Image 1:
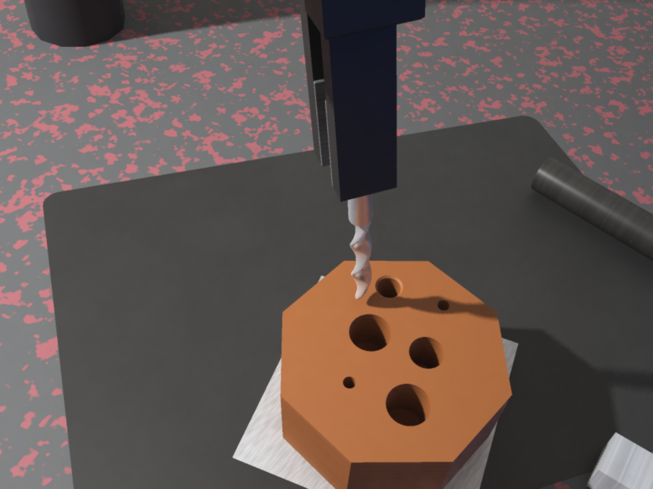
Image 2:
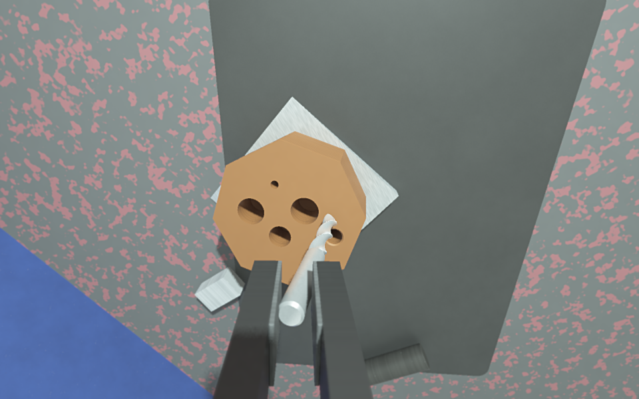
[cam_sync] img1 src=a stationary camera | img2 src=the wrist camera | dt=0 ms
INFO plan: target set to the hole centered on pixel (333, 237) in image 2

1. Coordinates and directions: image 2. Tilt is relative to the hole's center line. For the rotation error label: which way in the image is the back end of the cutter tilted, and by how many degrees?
Left, 2°
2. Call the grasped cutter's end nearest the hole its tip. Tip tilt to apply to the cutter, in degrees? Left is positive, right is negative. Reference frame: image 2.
+2°
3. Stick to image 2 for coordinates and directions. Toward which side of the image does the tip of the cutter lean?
Right
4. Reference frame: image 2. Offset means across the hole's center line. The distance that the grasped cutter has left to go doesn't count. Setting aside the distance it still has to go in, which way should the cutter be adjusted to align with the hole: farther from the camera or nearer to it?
Farther
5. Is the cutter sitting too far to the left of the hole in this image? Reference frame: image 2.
Yes
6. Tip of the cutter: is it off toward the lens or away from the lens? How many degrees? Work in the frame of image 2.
Away from the lens, 5°
